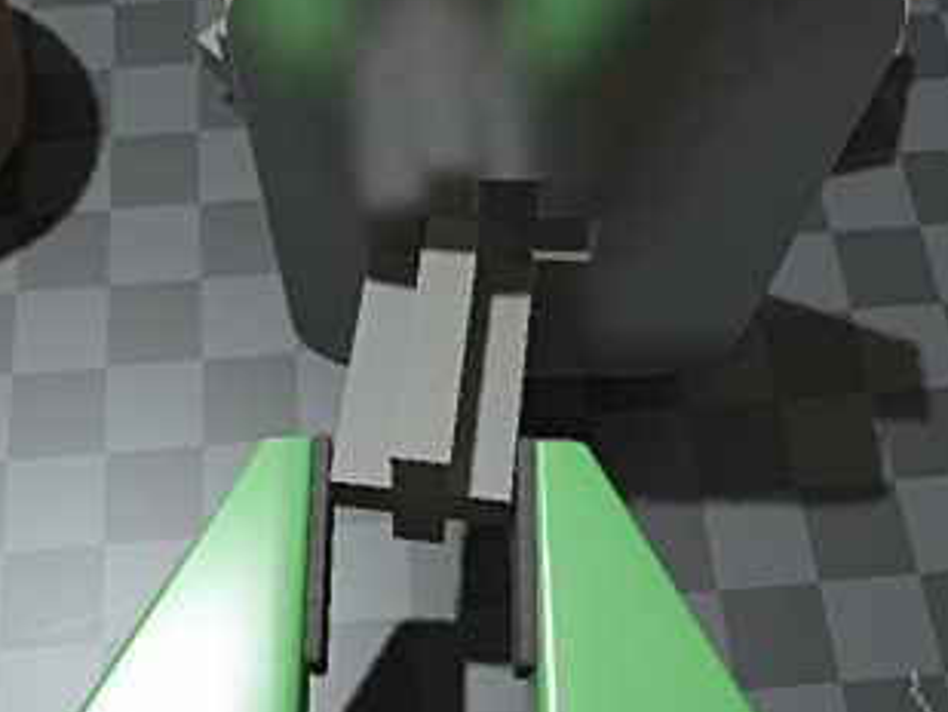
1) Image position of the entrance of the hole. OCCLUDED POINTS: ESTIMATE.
[505, 239]
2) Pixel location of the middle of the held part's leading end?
[451, 272]
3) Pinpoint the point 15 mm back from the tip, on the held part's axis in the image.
[435, 385]
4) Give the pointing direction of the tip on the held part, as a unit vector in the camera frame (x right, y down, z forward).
[0.12, -0.89, 0.43]
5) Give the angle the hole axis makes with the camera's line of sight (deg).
55°
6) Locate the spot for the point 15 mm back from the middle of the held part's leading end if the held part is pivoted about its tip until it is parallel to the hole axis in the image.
[450, 393]
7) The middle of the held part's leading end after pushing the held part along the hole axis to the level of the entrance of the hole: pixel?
[451, 261]
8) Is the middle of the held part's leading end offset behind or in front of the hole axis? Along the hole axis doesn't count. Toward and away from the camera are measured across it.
behind
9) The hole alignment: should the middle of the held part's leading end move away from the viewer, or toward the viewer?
toward
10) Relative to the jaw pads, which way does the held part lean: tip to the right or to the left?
right
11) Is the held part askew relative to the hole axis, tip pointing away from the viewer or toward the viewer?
away
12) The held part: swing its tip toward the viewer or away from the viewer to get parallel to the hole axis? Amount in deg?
toward, 6°
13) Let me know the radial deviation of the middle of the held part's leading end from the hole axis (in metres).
0.0072 m
